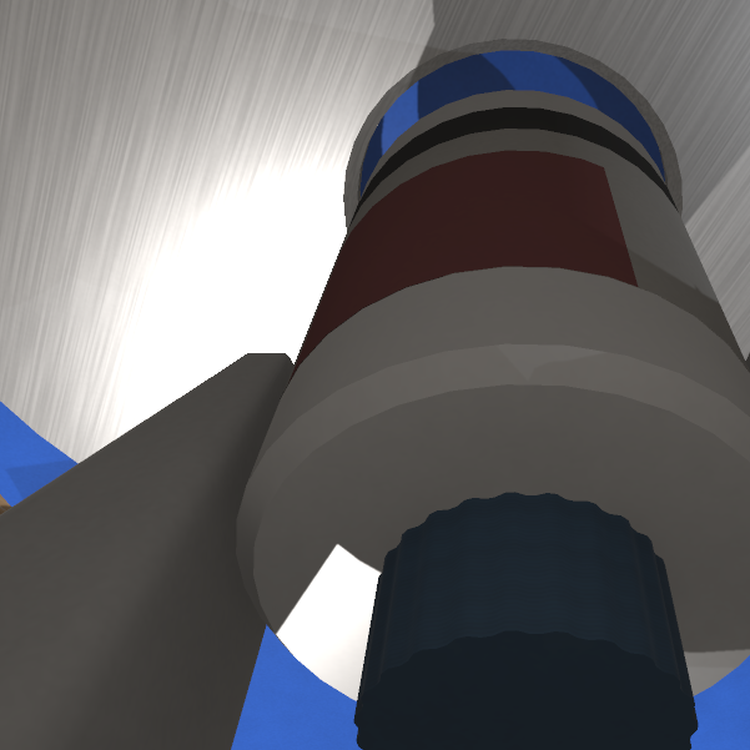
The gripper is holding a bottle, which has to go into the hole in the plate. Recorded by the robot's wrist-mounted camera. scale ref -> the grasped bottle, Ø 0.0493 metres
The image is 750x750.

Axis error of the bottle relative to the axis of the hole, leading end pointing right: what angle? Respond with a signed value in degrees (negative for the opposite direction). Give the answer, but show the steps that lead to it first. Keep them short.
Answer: Leading end at [515, 244]
50 mm back along its center line: [520, 466]
If it were straight, that would be at [516, 452]
The difference has a component of 3.5 px right
At about 9.81 px/mm, that's 3.5 / 9.81 = 0.4 mm
Its back end leans asin(0.4 / 50) = 0° that way
=> 0

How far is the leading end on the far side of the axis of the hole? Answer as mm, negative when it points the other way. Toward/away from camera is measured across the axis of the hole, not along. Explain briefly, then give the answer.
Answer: Leading end at [515, 244], hole at [512, 217]
Gap along the axis ≈ 9.3 mm
Pushed straight in, it lands at [515, 220]
Its miss has a component of 3.9 px farther from the camera
Scale that way ≈ 5.56 px/mm
Offset = 3.9 / 5.56 = 0.7 mm
=> 0.7
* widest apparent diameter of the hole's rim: 314 px
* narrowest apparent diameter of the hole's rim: 293 px
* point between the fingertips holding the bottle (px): [519, 407]
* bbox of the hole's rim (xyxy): [355, 53, 669, 348]
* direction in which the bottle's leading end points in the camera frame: [0.00, -0.56, 0.83]
